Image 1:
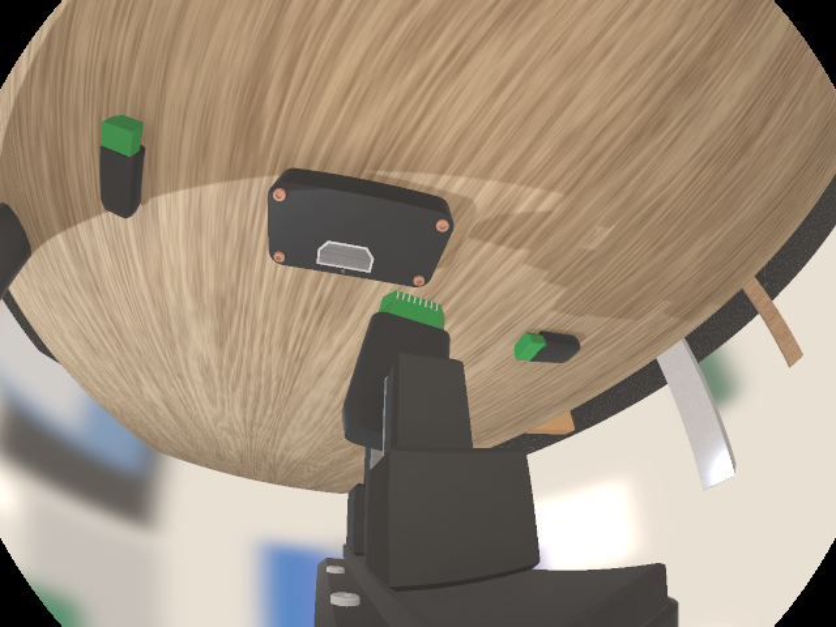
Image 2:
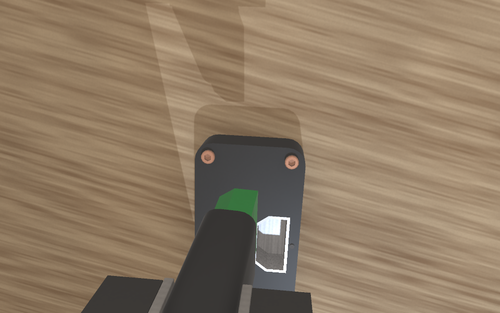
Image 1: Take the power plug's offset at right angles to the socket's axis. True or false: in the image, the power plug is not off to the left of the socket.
True
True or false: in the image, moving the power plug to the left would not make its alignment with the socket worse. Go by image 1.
True
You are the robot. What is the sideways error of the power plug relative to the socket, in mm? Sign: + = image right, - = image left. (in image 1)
+28.7 mm
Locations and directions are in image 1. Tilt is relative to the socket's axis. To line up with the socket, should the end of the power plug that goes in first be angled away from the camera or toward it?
toward
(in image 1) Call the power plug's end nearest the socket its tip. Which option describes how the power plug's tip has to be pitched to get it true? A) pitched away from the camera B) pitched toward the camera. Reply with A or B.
B
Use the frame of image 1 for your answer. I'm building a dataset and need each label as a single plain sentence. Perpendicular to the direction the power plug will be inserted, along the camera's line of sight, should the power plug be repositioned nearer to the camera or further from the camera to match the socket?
It should be repositioned further from the camera.
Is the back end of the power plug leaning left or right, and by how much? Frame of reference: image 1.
Left, 10°
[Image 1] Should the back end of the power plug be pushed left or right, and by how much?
Right, 10°
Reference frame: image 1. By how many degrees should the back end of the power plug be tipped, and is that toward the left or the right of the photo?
10°, toward the right.
